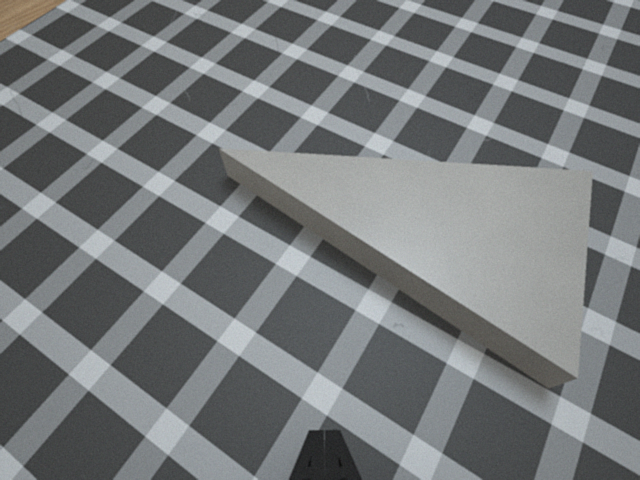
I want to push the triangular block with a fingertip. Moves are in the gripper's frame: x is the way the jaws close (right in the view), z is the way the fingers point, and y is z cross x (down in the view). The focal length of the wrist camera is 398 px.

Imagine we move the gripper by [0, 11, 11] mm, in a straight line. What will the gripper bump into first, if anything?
The table
